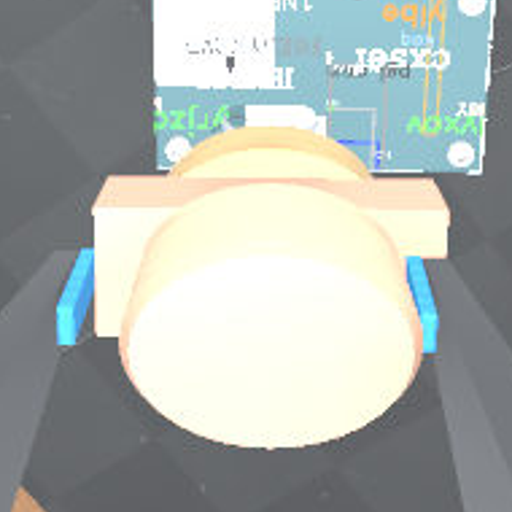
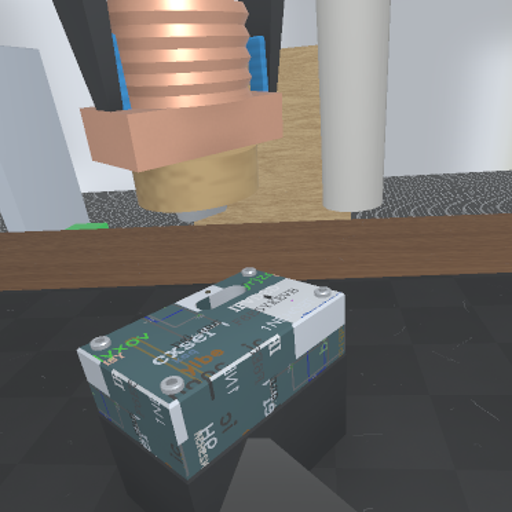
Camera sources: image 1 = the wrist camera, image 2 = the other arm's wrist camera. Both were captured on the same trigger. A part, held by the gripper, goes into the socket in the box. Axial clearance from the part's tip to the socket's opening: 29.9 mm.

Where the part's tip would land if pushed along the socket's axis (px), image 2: (216, 296)
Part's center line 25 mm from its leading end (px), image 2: (193, 131)
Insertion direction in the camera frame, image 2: [0.08, 0.87, 0.50]
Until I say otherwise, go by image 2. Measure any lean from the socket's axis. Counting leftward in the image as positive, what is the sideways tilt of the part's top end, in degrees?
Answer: -2°
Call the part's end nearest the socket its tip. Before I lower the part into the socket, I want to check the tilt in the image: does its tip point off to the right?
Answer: No
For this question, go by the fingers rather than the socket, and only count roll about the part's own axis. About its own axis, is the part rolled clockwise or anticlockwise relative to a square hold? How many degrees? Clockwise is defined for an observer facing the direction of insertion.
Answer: 0°
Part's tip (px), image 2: (203, 213)
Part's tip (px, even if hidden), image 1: (269, 193)
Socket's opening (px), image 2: (221, 297)
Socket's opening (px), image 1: (270, 123)
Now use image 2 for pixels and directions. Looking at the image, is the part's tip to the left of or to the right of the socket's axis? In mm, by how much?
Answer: 1.5 mm left
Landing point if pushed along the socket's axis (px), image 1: (271, 132)
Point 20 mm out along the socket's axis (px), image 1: (268, 161)
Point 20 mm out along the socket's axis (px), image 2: (213, 243)
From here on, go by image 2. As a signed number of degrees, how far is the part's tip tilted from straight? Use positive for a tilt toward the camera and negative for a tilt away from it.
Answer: -5°
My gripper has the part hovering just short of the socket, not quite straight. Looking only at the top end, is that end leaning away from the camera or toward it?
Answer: Toward the camera.
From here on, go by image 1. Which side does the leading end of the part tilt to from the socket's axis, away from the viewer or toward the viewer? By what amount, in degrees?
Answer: 5° away
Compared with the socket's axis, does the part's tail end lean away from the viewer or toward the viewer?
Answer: Toward
